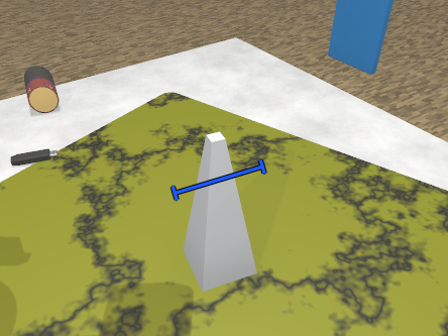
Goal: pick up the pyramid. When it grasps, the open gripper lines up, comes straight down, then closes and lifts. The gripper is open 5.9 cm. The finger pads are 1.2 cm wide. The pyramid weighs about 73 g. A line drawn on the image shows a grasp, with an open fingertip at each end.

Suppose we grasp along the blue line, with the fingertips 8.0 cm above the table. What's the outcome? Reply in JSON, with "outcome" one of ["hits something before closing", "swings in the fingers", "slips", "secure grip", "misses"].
{"outcome": "secure grip"}
